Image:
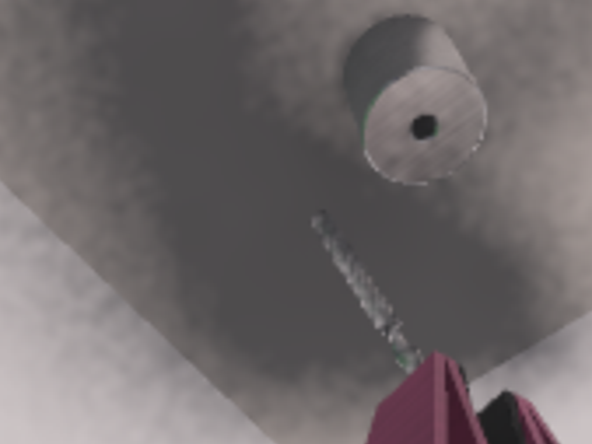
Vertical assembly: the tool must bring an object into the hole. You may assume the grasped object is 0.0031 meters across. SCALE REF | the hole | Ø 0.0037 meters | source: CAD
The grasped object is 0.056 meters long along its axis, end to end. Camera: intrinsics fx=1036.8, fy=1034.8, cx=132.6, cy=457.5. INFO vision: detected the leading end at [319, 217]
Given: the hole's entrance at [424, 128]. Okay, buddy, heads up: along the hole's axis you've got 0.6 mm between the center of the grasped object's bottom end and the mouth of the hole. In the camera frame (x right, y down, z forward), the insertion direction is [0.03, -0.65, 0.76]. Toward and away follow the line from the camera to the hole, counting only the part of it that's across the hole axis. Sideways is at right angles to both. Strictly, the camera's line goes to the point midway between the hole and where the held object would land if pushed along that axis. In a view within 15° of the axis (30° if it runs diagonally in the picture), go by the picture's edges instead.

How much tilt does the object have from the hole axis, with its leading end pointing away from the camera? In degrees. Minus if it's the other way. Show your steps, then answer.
If it were straight, the object would be seen about 29° from end-on
It's seen about 45° from end-on
Its tail end leans 45 - 29 = 16° farther from the camera, so its leading end points closer to the camera
Answer: -16
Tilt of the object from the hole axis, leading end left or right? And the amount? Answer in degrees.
12° left
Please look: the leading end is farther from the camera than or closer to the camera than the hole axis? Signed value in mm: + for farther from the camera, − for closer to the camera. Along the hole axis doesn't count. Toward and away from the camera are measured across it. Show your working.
Leading end at [319, 217], hole at [424, 128]
Gap along the axis ≈ 0.6 mm
Pushed straight in, it lands at [318, 215]
Its miss has a component of 43.9 px farther from the camera
Scale that way ≈ 6.14 px/mm
Offset = 43.9 / 6.14 = 7.1 mm
Answer: 7.1
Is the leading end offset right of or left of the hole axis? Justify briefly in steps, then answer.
Leading end at [319, 217], hole at [424, 128]
Gap along the axis ≈ 0.6 mm
Pushed straight in, it lands at [318, 215]
Its miss has a component of 127.5 px left
Scale that way ≈ 7.12 px/mm
Offset = 127.5 / 7.12 = 17.9 mm
Answer: Left
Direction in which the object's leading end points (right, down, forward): [-0.28, -0.74, 0.61]
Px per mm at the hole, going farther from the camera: 6.4
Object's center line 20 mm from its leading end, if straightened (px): [335, 287]
